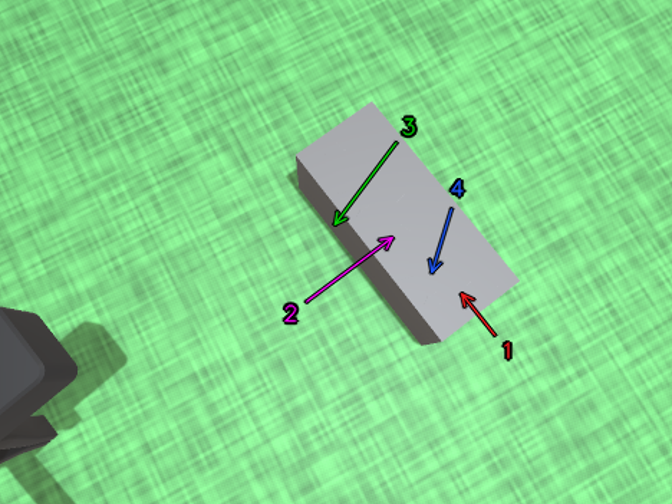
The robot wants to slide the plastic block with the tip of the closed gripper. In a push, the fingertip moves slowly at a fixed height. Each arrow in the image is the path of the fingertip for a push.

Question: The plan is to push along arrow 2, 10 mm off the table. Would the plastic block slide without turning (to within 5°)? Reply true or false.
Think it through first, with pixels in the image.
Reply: The push goes from (306, 301) to (392, 237).
In the image, it goes mostly right.
The center of mass is at (397, 229). Projected to the push's height, it's at (393, 236).
The push's line passes through the center of mass.
Pushing right, through the center of mass, slides it with almost no turn.
Answer: true
